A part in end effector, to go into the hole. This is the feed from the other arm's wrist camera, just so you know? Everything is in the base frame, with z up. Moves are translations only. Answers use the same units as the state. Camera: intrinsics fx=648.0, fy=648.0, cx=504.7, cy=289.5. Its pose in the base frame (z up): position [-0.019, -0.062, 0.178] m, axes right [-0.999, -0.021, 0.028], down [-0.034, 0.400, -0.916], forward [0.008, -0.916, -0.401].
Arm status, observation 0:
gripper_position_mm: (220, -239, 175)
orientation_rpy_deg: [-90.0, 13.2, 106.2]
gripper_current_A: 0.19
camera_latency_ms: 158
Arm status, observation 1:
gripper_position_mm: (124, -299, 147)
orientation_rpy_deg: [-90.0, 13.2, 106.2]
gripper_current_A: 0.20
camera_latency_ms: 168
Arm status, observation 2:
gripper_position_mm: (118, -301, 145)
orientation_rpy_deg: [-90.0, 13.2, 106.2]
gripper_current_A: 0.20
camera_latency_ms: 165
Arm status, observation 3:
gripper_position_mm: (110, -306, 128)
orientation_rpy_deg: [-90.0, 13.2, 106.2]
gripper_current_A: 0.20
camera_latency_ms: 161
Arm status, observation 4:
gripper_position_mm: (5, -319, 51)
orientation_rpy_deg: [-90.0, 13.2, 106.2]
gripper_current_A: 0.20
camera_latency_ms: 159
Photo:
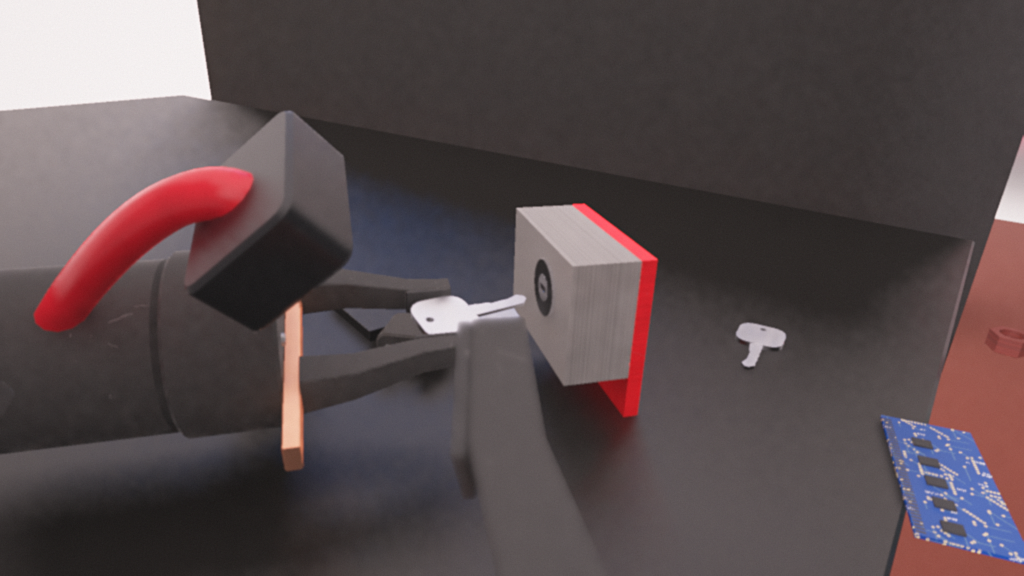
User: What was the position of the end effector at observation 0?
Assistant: (220, -239, 175)

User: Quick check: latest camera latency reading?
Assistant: 159 ms

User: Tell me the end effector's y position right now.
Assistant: -319 mm
